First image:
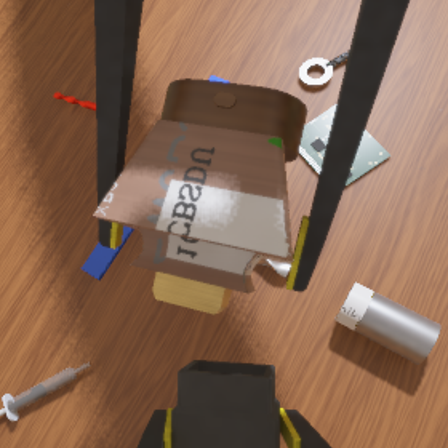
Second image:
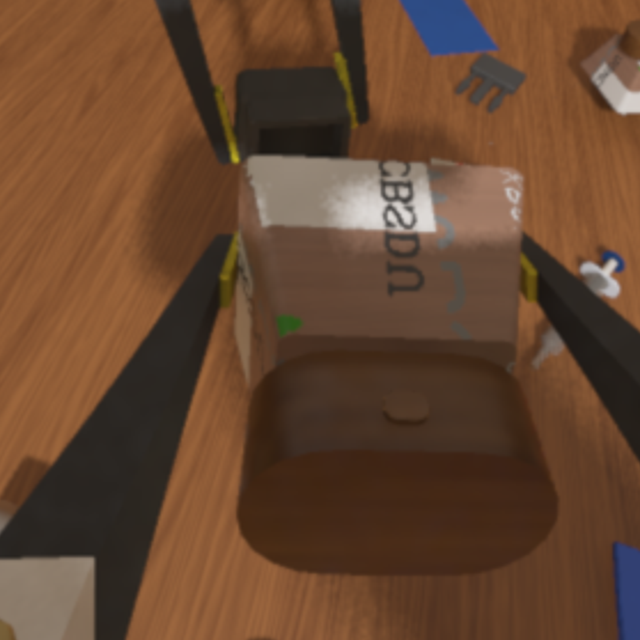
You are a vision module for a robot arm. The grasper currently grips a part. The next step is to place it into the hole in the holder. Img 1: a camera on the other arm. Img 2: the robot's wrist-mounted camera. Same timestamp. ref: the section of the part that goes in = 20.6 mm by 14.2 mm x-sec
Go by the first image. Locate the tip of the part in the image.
(189, 305)
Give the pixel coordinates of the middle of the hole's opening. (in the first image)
(228, 367)
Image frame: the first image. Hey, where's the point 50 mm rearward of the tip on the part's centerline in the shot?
(226, 144)
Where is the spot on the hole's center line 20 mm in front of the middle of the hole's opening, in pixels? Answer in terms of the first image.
(229, 297)
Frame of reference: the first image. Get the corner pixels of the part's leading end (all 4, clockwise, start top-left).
(155, 299), (167, 297), (222, 311), (214, 314)
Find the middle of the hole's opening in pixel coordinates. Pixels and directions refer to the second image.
(300, 151)
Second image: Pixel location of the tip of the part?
(365, 197)
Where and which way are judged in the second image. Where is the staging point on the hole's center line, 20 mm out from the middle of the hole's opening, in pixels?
(316, 206)
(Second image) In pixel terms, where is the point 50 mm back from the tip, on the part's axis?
(388, 416)
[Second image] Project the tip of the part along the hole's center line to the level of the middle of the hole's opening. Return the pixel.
(347, 151)
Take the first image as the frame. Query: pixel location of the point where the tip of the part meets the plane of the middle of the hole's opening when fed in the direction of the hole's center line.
(188, 364)
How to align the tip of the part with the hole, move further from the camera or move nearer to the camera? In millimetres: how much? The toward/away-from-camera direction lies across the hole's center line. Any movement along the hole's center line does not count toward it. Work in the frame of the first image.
nearer, 3.7 mm
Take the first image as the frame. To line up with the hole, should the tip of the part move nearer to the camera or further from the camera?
nearer
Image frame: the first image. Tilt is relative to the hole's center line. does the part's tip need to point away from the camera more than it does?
no
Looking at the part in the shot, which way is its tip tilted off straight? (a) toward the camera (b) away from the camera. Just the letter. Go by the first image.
b
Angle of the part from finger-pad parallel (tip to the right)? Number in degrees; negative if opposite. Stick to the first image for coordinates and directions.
0.0
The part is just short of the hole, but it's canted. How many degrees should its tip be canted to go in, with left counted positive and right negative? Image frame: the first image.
-11.7°
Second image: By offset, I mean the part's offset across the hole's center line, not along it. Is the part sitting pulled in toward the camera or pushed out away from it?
Pushed out away from the camera, 5.5 mm.
